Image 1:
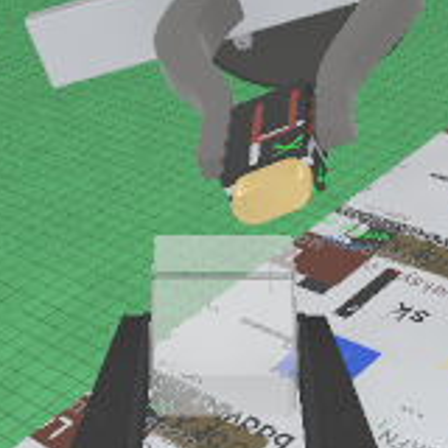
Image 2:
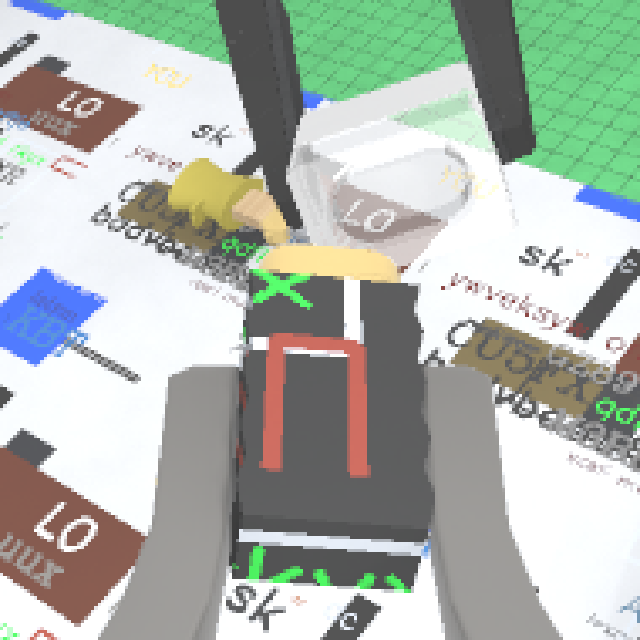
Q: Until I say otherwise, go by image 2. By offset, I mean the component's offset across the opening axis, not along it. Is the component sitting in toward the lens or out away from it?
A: out
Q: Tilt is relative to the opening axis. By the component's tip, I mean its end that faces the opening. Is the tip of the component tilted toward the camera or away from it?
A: toward
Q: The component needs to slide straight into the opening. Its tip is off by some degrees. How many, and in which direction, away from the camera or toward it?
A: 21.6 degrees, toward the camera.
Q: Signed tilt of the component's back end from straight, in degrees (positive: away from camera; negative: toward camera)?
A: +21.6°
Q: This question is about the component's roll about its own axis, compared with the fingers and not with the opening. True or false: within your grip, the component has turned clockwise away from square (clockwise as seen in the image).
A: True
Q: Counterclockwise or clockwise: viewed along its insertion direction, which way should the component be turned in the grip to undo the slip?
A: It should be turned counterclockwise in the grip.
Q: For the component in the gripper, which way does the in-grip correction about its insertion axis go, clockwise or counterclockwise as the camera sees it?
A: counterclockwise
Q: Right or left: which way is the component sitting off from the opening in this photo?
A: left
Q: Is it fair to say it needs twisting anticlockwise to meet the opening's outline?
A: Yes
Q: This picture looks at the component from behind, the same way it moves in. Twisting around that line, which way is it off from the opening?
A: Clockwise.
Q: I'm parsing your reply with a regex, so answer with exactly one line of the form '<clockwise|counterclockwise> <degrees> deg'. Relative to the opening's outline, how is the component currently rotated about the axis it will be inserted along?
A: clockwise 27.4 deg
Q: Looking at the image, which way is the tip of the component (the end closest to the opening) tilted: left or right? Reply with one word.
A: left
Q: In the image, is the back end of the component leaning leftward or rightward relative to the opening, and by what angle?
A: Rightward, 3.4°
